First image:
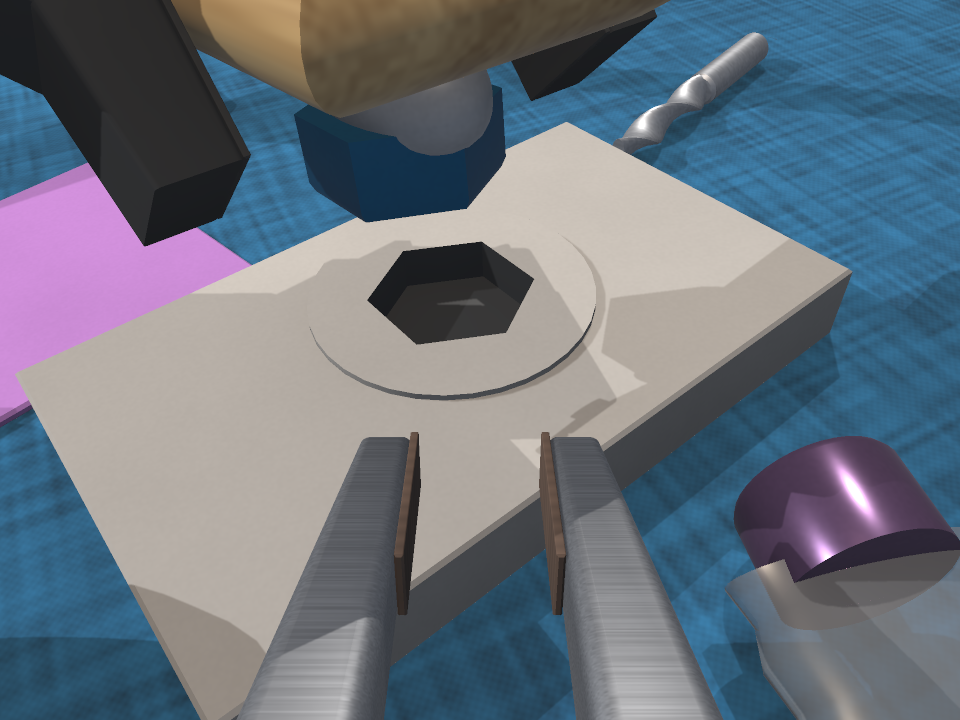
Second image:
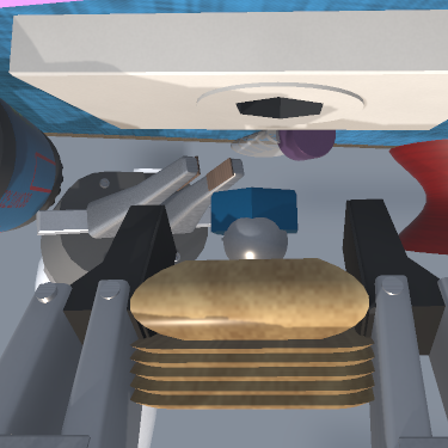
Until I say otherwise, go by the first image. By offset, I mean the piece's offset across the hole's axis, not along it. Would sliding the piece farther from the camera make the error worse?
No
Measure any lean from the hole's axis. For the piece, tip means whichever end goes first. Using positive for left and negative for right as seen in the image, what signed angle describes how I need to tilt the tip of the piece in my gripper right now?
2°
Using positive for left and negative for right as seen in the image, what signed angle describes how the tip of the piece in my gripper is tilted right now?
-2°
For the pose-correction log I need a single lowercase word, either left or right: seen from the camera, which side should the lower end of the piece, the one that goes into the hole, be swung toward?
left
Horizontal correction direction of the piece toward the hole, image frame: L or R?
R
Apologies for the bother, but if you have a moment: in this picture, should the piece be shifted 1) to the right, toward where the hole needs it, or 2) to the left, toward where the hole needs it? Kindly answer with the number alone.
1
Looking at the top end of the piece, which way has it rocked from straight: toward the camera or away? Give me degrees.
Away from the camera, 7°
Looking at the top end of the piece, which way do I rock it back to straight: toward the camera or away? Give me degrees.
Toward the camera, 7°
